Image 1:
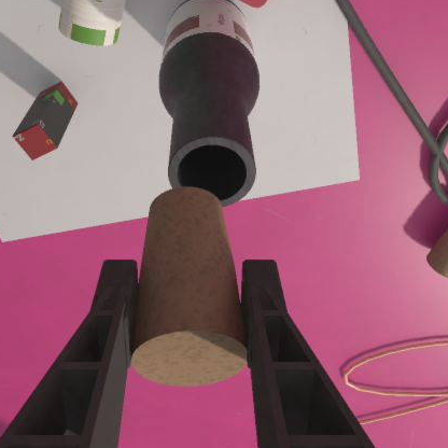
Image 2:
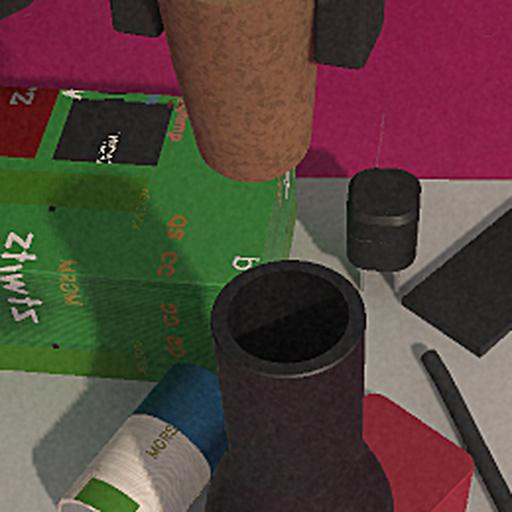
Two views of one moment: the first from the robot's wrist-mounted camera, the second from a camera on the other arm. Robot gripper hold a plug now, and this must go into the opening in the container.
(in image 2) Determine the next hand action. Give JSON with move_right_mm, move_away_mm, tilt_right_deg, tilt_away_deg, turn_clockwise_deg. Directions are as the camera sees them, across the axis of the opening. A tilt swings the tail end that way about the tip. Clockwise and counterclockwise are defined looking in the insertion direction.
{"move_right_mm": 4.0, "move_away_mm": -13.0, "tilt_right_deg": 1, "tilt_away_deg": 10, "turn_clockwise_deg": 0}
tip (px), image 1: (185, 212)
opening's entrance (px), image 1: (212, 174)
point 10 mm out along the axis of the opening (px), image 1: (212, 191)
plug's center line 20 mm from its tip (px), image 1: (187, 272)
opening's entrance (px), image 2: (287, 315)
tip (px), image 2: (253, 135)
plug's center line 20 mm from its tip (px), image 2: (245, 53)
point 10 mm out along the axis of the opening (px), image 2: (285, 280)
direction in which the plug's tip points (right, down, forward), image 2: [0.03, 0.39, 0.92]
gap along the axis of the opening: 3.4 cm
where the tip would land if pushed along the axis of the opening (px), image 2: (264, 268)
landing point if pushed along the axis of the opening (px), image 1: (188, 147)
